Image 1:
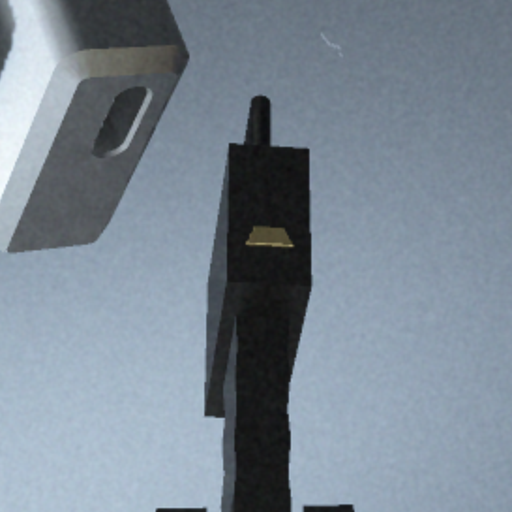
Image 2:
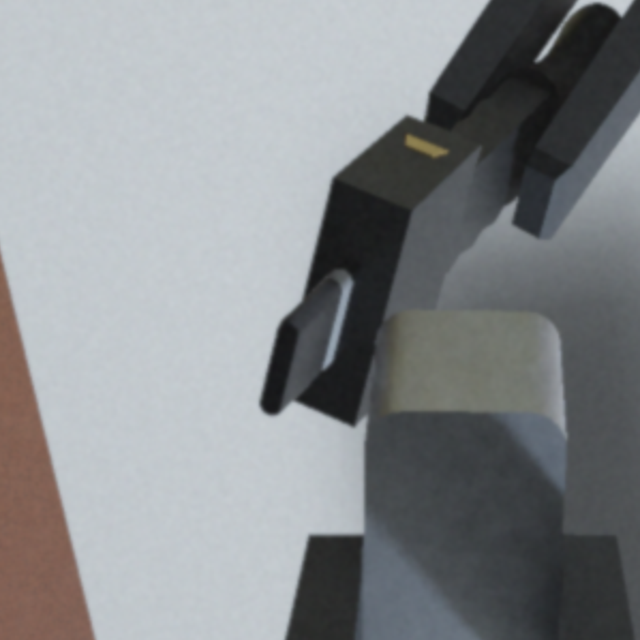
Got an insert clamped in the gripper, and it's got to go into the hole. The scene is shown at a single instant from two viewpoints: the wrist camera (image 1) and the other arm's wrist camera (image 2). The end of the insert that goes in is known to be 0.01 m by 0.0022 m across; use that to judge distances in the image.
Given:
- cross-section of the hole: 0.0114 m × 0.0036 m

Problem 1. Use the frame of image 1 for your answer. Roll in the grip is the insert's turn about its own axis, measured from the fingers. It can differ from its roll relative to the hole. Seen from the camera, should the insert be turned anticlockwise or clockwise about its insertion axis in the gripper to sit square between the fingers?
Anticlockwise

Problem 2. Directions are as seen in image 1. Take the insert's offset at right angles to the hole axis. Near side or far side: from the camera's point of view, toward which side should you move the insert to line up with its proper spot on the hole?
Near side

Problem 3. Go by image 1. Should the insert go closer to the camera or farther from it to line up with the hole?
Closer

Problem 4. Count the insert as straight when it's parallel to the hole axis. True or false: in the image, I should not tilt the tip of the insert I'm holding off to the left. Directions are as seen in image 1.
False

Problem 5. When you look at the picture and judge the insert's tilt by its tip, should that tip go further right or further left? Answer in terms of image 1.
The tip should go further left.

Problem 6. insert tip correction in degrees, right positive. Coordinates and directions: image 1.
-17.9

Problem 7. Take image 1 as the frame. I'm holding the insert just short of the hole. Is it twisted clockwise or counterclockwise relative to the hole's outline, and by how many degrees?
Counterclockwise, 13.5 degrees.

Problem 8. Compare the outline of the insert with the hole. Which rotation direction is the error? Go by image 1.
Counterclockwise

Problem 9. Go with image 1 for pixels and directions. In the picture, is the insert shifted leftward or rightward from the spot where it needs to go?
It's shifted rightward.

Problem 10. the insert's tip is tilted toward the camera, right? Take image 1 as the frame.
no

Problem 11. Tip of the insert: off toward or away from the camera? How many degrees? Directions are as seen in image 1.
Away, 11.1°

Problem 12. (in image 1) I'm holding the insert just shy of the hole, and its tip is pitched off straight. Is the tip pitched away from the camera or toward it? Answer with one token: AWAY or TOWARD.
AWAY
